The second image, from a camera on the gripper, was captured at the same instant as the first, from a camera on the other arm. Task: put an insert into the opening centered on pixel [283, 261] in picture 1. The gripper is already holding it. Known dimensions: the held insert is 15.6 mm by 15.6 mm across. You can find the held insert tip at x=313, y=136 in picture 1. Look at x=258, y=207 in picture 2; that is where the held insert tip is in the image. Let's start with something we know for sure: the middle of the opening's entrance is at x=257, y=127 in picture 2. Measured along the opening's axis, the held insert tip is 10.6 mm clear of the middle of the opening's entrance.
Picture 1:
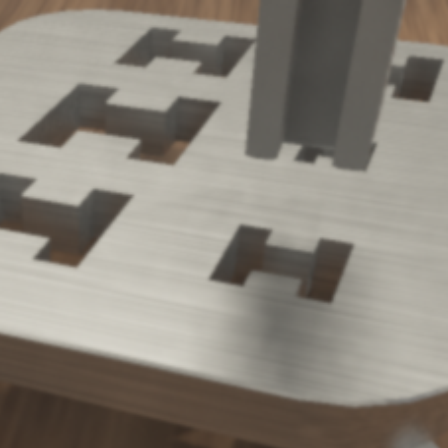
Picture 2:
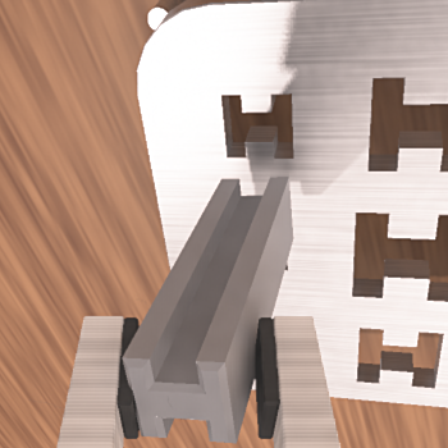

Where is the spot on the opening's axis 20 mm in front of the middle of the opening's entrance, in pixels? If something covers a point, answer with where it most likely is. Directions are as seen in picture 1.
x=309, y=105
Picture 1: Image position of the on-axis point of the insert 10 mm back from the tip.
x=326, y=61
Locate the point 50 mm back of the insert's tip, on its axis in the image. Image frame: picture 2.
x=209, y=330
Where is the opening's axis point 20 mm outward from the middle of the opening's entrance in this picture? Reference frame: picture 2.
x=243, y=172
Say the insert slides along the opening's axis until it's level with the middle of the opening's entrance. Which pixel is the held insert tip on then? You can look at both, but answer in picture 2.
x=265, y=183
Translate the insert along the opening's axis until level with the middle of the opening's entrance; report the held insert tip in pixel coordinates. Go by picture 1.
x=300, y=210
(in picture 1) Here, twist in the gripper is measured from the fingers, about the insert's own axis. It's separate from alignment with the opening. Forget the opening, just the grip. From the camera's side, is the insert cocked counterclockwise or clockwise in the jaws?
counterclockwise
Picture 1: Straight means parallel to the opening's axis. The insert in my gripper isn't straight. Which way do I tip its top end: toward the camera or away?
Away from the camera.
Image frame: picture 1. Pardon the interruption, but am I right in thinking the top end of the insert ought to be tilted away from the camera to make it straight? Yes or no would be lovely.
Yes
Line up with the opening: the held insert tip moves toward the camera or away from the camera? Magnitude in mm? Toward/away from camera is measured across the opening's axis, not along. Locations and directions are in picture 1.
Toward, 15 mm
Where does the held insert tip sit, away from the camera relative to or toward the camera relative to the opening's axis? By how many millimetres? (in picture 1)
Away, 15 mm
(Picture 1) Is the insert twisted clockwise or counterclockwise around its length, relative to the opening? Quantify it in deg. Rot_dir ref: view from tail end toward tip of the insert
Counterclockwise, 3°
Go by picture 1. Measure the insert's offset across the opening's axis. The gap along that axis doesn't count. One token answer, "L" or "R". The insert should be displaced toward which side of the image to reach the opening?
L
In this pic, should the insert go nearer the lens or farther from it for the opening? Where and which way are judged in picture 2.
Nearer
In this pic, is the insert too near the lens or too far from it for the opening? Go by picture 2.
Too far
